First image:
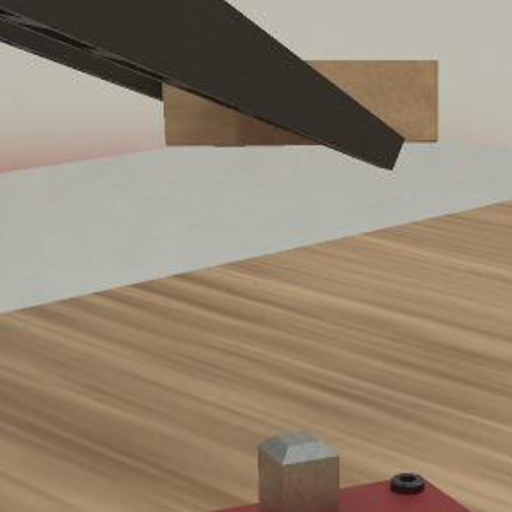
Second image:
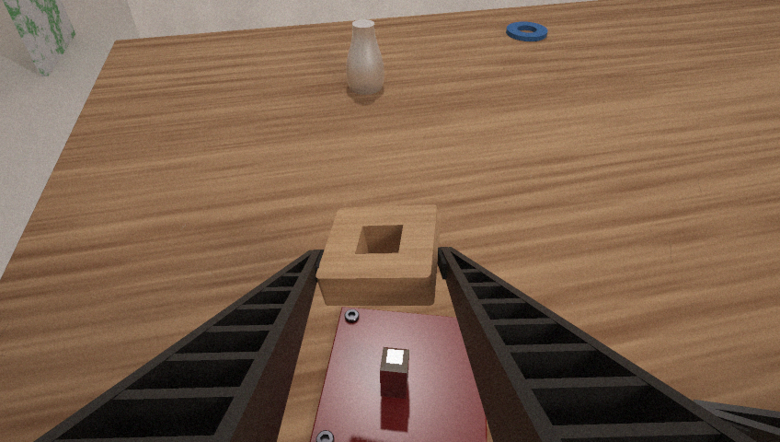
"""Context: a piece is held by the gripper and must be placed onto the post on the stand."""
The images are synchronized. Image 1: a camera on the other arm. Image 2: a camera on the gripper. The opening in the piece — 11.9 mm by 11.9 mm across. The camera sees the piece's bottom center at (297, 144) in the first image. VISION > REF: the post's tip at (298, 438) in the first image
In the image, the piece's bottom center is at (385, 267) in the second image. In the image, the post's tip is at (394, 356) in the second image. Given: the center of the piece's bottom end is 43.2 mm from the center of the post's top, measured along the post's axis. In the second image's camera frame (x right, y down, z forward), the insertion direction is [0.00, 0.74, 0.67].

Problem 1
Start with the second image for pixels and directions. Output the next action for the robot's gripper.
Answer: Tilt the piece's tail end 8° right and 4° closer to the camera, pivoting on its bottom. Move the piece 3.0 mm right and 2.1 mm closer to the camera. Then guide it straight on.
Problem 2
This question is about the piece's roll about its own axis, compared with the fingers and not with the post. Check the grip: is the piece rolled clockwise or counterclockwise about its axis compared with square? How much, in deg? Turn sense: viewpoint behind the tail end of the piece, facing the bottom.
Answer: Clockwise, 9°
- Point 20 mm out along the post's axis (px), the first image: (296, 309)
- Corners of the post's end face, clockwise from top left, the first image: (274, 435), (306, 429), (321, 441), (288, 446)
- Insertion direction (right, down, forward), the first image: [0.00, 0.91, 0.42]
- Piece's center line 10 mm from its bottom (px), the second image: (380, 241)
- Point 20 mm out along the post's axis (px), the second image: (395, 321)
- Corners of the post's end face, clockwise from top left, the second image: (388, 349), (403, 350), (401, 364), (386, 362)
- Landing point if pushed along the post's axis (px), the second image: (386, 351)
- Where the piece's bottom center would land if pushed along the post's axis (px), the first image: (300, 429)
